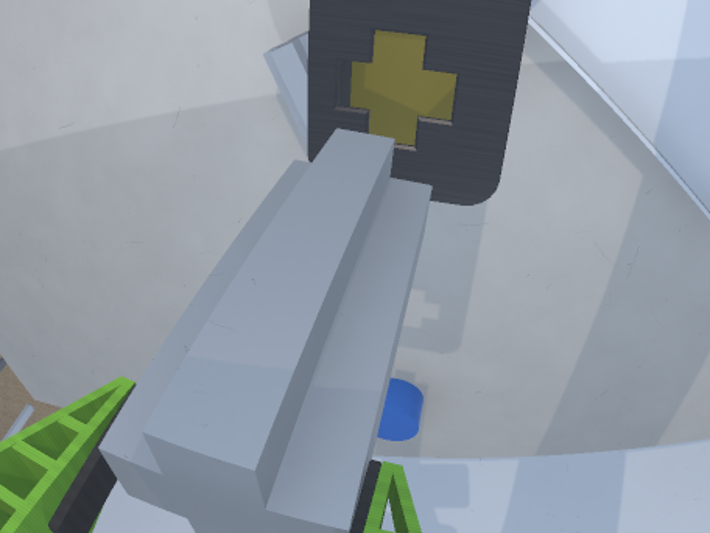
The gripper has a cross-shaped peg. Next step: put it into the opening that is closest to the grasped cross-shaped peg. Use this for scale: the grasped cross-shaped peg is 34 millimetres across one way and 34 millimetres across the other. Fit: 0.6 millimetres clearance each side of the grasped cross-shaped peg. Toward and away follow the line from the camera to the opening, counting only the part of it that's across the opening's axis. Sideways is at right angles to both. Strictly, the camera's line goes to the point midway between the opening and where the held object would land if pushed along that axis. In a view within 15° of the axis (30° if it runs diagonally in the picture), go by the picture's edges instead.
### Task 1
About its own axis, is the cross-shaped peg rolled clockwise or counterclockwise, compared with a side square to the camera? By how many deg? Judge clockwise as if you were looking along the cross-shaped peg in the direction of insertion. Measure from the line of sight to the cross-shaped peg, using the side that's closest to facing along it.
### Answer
counterclockwise, 17°
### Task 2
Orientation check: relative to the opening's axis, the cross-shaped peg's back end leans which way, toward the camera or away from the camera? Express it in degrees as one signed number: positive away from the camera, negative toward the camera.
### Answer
0
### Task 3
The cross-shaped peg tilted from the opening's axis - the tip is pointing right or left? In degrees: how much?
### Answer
0°
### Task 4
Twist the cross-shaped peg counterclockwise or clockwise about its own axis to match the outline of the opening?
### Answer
counterclockwise
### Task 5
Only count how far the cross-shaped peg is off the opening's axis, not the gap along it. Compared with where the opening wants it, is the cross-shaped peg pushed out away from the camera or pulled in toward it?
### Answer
Pushed out
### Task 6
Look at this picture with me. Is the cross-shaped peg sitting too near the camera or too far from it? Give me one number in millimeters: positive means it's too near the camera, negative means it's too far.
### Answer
-13.2 mm
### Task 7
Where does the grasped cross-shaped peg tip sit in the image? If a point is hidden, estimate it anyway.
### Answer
(359, 196)
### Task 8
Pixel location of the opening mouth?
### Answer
(394, 91)
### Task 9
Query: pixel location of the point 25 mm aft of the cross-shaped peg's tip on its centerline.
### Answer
(331, 257)
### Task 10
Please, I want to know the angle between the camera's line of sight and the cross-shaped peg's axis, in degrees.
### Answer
34°
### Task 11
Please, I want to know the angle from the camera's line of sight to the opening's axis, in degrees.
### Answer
22°
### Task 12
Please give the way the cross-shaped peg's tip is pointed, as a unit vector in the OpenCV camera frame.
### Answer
[0.09, -0.49, 0.87]
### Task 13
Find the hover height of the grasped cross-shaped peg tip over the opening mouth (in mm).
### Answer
38.5 mm
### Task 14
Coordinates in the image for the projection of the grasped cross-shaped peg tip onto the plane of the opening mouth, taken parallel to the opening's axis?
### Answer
(389, 134)
